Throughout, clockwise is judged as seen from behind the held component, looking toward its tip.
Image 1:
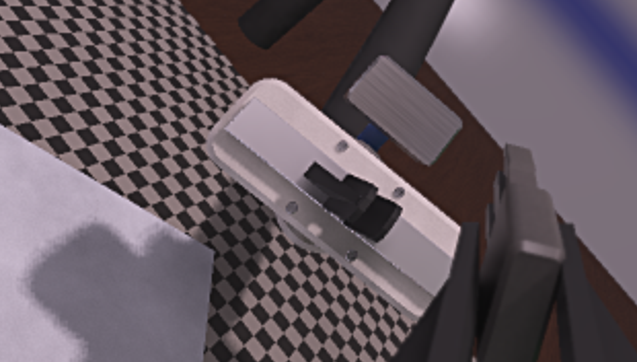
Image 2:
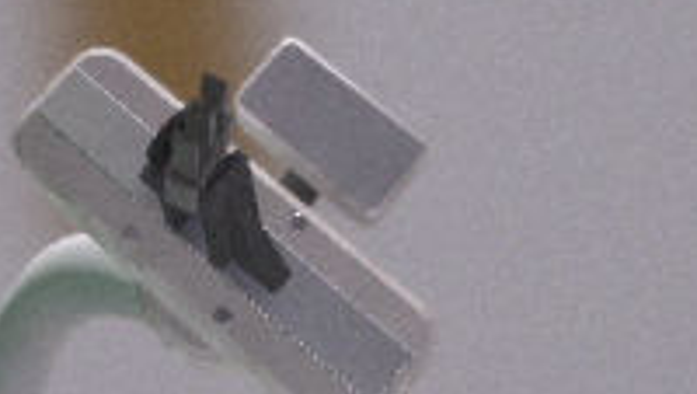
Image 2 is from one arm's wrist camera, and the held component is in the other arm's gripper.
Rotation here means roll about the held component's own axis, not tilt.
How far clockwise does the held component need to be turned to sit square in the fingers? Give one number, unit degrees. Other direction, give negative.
-16
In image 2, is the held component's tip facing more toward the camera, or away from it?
Toward
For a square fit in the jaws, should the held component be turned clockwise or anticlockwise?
Anticlockwise
